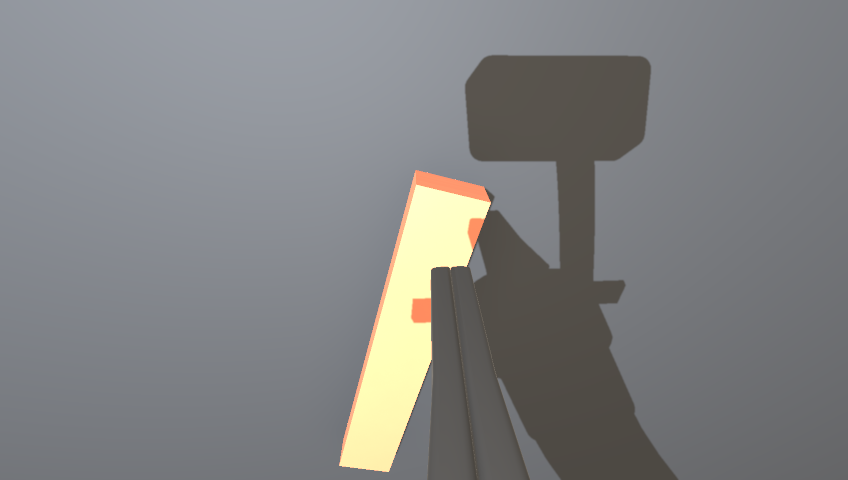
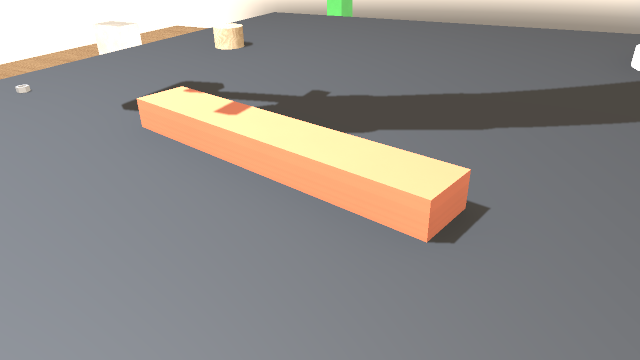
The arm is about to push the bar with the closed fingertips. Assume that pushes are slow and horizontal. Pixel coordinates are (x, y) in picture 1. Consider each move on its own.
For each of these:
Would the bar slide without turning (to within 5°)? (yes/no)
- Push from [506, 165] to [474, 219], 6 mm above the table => yes
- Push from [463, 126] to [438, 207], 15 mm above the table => yes
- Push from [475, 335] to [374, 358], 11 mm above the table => yes
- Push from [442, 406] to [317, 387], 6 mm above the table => no
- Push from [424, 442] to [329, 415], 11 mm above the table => no
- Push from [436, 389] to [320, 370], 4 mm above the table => no
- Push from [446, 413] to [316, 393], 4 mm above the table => no
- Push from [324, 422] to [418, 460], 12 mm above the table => no
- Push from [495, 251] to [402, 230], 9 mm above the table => no
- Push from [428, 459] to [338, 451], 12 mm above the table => no
